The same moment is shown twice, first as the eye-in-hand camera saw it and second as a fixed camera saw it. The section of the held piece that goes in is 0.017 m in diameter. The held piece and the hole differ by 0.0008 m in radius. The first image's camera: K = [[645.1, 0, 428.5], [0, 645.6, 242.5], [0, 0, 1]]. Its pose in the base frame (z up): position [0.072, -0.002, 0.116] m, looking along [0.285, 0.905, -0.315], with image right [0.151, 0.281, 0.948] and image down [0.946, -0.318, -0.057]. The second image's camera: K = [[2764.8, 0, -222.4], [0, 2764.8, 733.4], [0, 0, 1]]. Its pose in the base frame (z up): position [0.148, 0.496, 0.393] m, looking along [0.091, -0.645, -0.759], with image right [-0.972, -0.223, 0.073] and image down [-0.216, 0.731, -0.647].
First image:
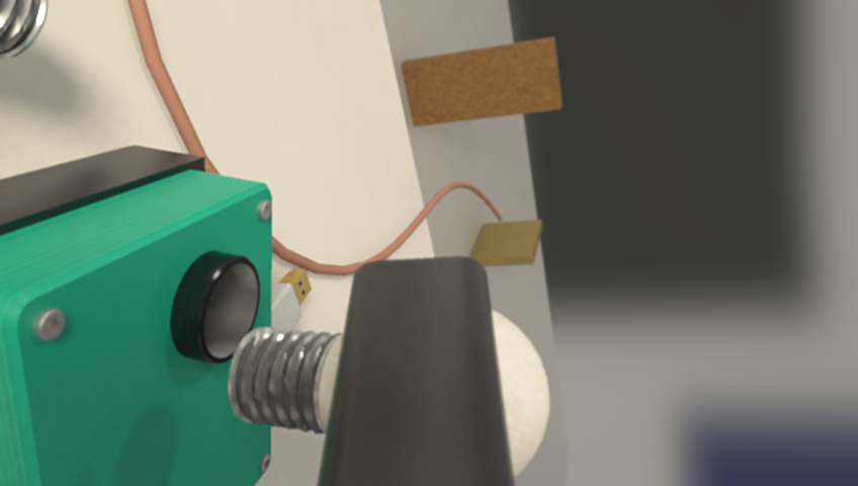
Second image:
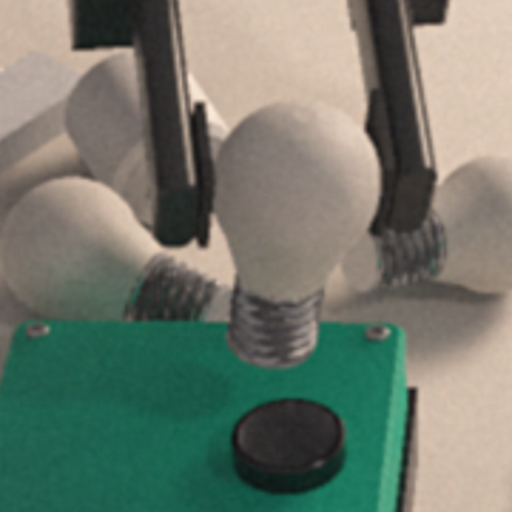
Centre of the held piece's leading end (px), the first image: (254, 374)
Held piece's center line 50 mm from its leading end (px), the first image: (541, 407)
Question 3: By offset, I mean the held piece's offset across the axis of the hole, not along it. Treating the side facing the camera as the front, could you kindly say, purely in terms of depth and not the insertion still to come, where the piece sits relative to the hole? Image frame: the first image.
In front of it
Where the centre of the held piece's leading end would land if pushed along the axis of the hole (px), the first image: (195, 358)
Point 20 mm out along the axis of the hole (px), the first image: (327, 332)
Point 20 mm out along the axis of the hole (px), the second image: (283, 351)
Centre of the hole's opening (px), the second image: (287, 433)
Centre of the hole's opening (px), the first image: (232, 310)
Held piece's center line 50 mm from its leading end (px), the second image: (304, 119)
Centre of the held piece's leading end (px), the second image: (270, 342)
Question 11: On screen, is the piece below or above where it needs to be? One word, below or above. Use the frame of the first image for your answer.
below
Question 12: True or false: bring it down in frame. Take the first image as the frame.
False
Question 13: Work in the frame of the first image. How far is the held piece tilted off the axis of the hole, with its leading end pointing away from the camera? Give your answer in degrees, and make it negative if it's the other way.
+7
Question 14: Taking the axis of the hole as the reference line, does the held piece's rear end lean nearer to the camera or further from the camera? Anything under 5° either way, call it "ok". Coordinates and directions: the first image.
Nearer
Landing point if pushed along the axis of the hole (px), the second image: (273, 391)
